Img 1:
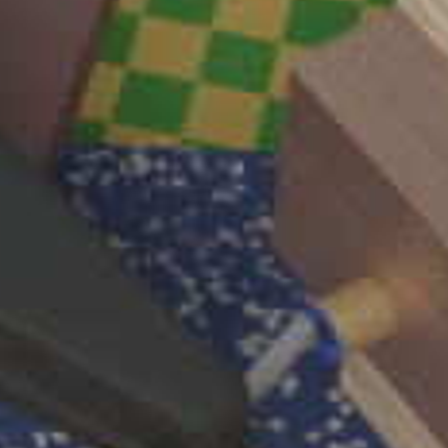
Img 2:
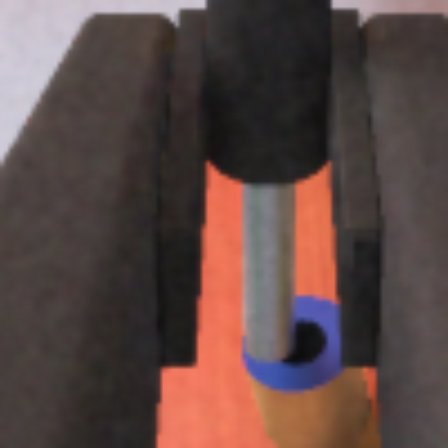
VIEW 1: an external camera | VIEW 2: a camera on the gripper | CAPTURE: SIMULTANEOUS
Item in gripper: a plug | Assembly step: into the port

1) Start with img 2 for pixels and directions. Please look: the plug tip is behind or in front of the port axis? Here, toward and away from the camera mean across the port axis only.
In front
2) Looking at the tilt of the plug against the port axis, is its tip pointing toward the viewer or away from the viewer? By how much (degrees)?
14° toward
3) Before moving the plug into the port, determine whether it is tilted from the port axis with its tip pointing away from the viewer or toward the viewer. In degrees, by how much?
14° toward
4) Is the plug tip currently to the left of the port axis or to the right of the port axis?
Left
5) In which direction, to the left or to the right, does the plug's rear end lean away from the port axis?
Right
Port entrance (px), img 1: (324, 333)
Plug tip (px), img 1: (310, 321)
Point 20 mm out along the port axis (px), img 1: (210, 396)
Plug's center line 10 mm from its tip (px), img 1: (266, 371)
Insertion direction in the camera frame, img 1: [0.84, -0.40, 0.36]
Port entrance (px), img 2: (298, 342)
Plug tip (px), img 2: (268, 351)
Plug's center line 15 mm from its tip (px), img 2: (268, 189)
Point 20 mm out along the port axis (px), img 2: (254, 175)
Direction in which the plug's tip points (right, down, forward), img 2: [0.00, 0.88, 0.48]
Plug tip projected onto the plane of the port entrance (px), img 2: (272, 363)
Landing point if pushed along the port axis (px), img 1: (318, 316)
